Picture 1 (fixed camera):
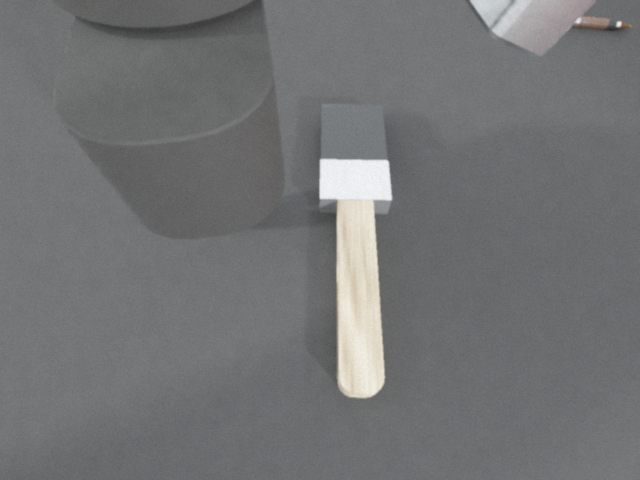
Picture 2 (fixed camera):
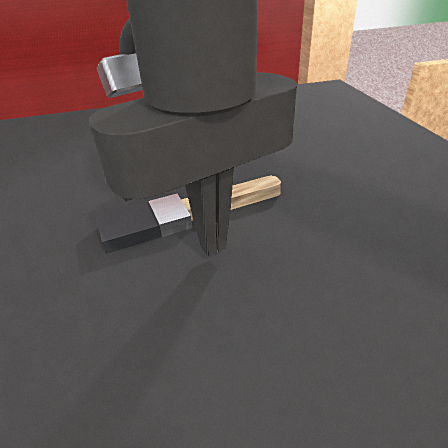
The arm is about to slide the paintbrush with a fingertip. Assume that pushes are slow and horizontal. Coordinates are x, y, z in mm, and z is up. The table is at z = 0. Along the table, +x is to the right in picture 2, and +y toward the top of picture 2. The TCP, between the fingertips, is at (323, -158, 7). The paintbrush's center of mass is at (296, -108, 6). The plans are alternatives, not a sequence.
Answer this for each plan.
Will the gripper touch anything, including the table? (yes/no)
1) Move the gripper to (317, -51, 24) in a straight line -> no
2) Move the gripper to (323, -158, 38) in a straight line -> no
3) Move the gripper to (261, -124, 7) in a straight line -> yes
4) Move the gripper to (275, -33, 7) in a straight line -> yes
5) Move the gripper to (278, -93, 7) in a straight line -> yes
